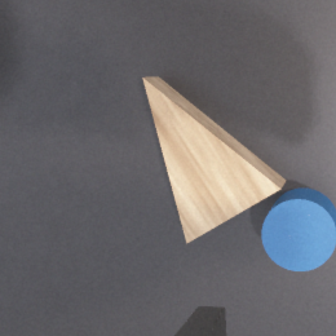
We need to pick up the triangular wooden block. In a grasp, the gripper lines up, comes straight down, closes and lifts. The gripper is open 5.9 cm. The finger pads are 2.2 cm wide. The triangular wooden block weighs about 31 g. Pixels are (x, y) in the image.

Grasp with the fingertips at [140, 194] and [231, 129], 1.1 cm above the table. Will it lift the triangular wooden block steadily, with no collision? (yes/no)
yes
